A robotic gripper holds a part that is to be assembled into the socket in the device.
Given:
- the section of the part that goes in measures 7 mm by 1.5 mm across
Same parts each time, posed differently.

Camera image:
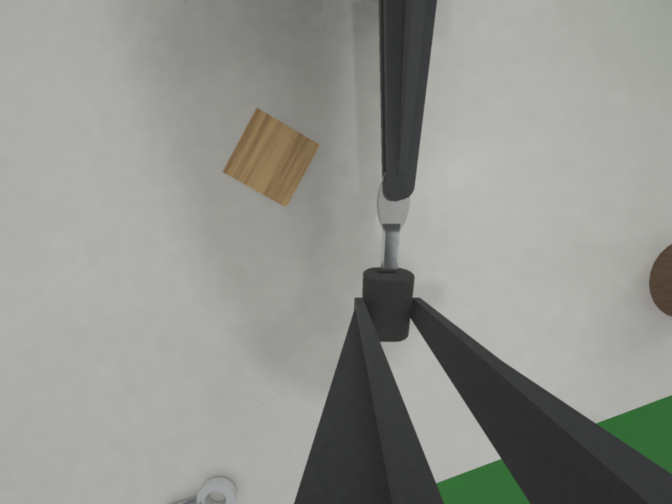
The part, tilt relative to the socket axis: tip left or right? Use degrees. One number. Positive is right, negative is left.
1
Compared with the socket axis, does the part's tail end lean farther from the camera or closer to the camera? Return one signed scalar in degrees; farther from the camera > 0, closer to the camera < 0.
9
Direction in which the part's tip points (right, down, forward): [-0.01, 0.99, 0.14]
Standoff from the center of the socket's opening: 1.9 mm

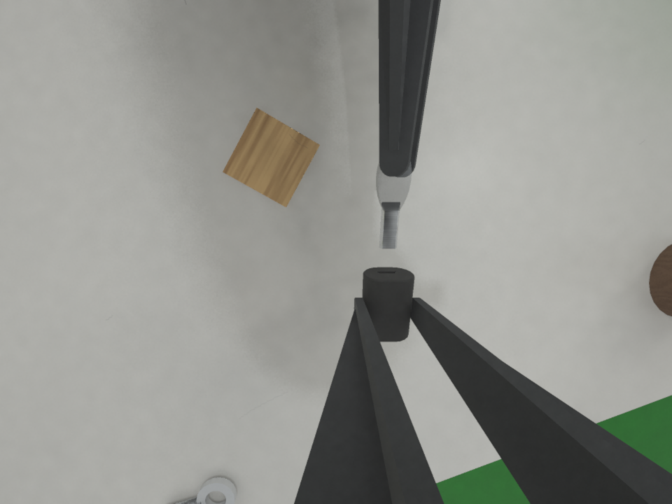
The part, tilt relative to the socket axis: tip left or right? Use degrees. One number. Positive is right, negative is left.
0
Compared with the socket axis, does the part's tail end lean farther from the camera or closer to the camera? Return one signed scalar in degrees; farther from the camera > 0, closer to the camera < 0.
0
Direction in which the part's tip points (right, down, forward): [0.00, 0.96, 0.29]
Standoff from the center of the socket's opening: 10.0 mm

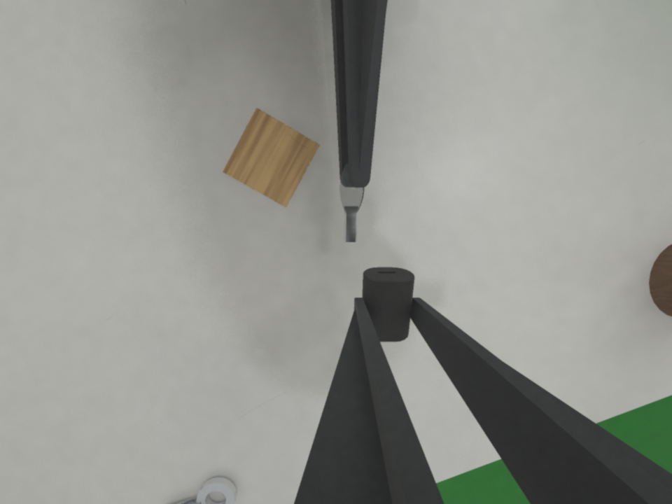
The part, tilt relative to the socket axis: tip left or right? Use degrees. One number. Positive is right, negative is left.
0
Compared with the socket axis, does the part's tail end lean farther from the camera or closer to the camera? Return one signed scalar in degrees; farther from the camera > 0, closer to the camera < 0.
5
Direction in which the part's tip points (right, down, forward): [-0.01, 0.98, 0.20]
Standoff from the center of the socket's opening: 6.0 mm

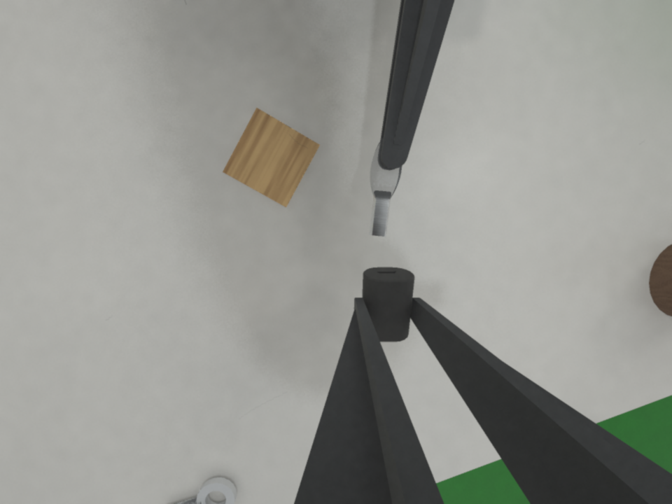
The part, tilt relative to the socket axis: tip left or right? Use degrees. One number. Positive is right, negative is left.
-3
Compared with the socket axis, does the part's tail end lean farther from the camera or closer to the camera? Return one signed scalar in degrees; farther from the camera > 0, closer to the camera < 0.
14
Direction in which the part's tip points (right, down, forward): [-0.10, 0.99, 0.07]
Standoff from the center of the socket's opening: 14.2 mm

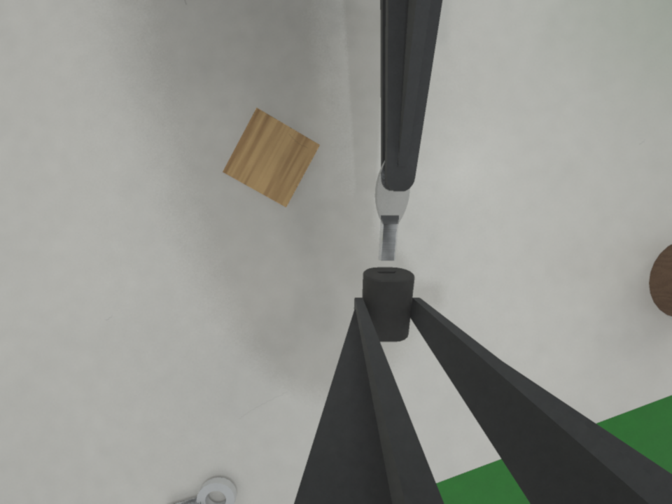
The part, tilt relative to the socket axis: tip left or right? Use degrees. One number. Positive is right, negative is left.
0
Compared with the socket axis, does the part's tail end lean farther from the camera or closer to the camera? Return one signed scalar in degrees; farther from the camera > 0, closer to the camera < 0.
0
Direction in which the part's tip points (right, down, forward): [0.00, 0.96, 0.29]
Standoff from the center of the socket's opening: 5.1 mm

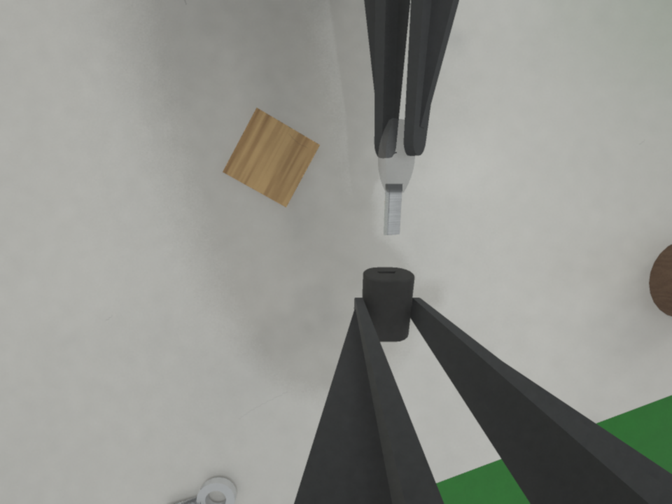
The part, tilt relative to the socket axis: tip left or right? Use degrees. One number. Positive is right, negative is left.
1
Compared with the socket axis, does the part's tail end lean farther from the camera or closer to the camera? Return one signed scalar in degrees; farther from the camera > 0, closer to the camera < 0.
3
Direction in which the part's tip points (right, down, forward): [0.01, 0.97, 0.24]
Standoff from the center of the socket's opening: 16.6 mm

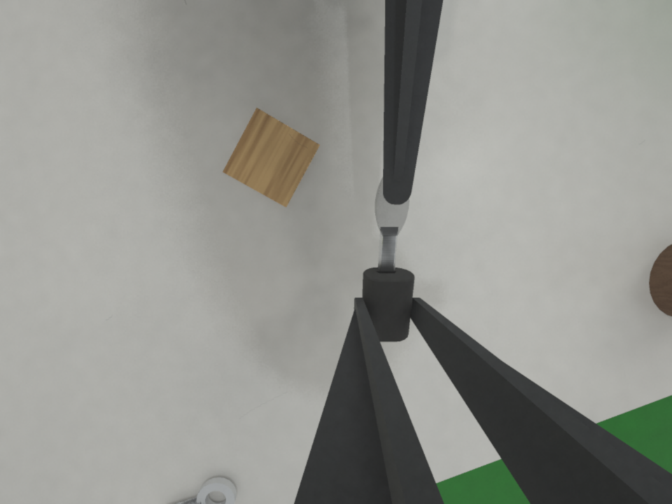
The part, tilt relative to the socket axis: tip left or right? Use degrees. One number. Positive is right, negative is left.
0
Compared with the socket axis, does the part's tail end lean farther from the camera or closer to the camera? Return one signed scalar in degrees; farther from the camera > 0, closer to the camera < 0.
0
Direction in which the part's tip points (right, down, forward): [0.00, 0.96, 0.30]
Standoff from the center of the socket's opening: 0.6 mm

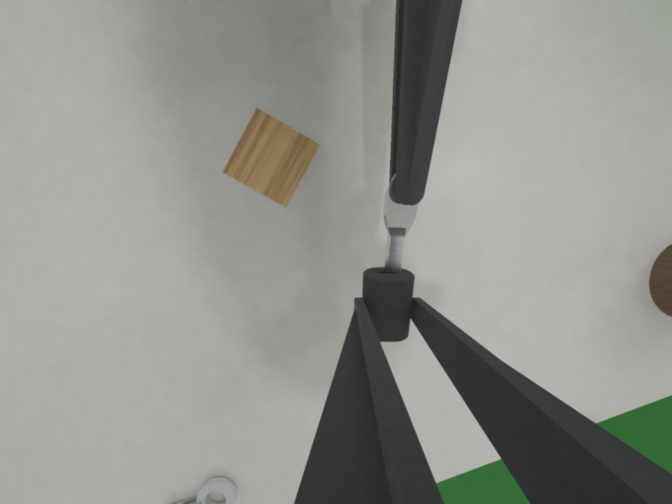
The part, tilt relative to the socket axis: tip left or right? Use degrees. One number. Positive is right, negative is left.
-2
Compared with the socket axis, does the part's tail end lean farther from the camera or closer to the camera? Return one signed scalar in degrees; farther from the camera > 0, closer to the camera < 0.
2
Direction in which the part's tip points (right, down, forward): [-0.04, 0.96, 0.26]
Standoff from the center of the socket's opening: 0.3 mm
